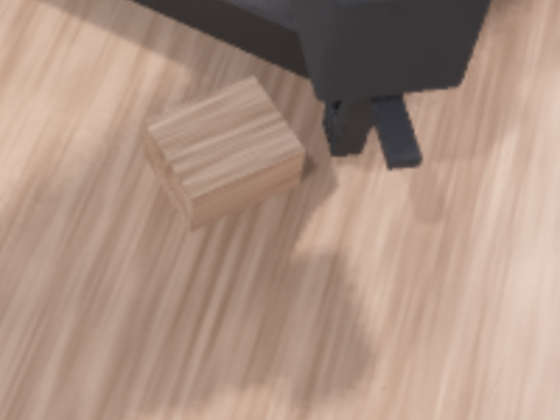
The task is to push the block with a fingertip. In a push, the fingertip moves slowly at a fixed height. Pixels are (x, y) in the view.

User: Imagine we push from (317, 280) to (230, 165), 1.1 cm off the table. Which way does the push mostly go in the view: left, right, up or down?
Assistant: up

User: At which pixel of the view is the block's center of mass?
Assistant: (222, 153)

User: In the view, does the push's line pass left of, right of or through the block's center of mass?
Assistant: Through it

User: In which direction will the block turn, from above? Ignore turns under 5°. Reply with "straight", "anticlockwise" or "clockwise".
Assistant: straight
